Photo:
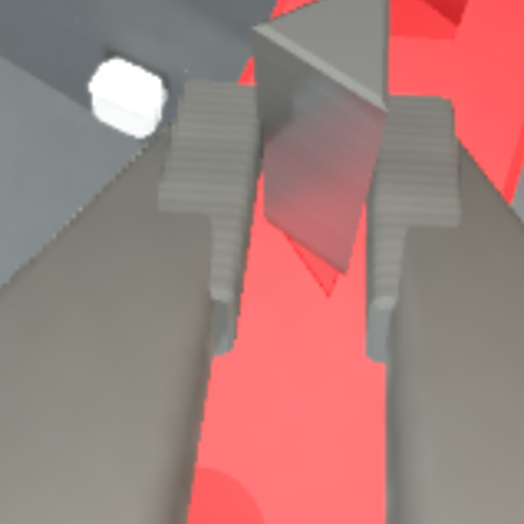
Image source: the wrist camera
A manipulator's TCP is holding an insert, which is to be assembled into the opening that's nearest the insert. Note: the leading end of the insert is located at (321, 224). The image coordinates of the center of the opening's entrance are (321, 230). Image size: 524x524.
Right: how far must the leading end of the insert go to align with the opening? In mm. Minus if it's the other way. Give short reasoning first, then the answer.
Tip at (321, 224), opening at (321, 230)
Gap along the axis ≈ 2.7 mm
Pushed straight in, it lands at (321, 229)
Its miss has a component of 0.3 px left
Scale that way ≈ 8.62 px/mm
Offset = 0.3 / 8.62 = 0.0 mm
Answer: 0.0
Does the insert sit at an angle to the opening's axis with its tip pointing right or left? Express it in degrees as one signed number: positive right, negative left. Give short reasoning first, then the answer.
Tip at (321, 224)
30 mm back along its center line: (332, 129)
If it were straight, that would be at (321, 155)
The difference has a component of 10.2 px right
At about 11.78 px/mm, that's 10.2 / 11.78 = 0.9 mm
Its back end leans asin(0.9 / 30) = 2° that way, so its tip points left
Answer: -2
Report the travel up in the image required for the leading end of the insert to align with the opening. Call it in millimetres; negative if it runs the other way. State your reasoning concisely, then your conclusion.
Tip at (321, 224), opening at (321, 230)
Gap along the axis ≈ 2.7 mm
Pushed straight in, it lands at (321, 229)
Its miss has a component of 1.1 px up in the image
Scale that way ≈ 9.08 px/mm
Offset = 1.1 / 9.08 = 0.1 mm
Answer: -0.1
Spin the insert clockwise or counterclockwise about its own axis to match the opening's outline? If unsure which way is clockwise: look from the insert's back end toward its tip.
Clockwise
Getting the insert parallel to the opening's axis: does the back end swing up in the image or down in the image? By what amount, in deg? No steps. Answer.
Down, 4 degrees
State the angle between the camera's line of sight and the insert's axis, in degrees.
15 degrees
